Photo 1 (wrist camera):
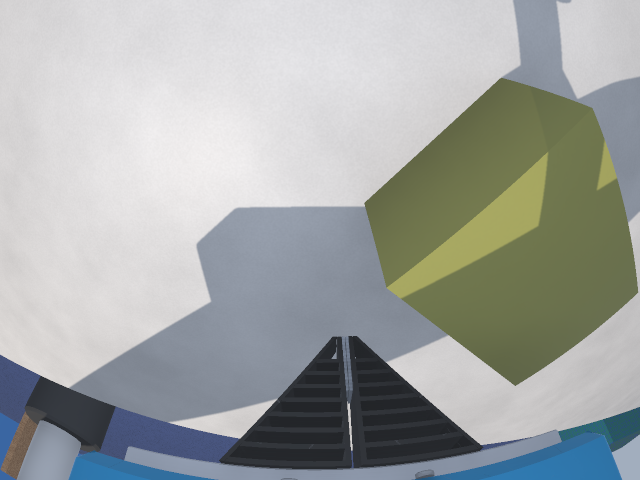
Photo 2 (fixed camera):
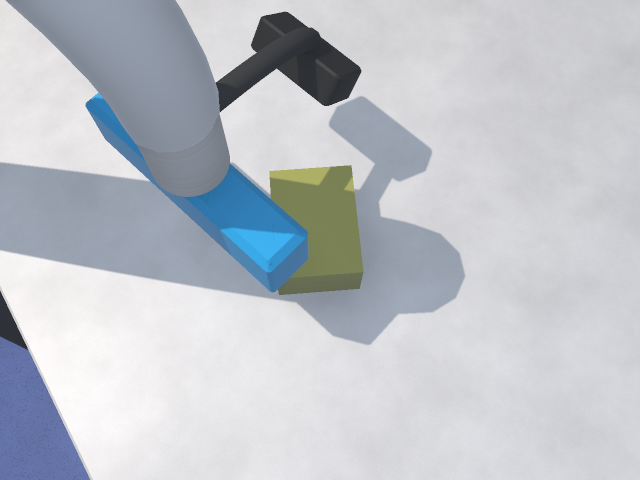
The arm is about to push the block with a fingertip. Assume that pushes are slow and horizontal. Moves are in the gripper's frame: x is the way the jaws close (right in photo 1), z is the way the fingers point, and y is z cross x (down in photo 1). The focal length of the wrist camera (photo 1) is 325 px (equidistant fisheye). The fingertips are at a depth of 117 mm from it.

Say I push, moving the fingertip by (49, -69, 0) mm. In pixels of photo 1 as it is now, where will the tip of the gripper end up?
(522, 176)

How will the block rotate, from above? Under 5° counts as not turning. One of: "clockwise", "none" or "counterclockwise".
clockwise
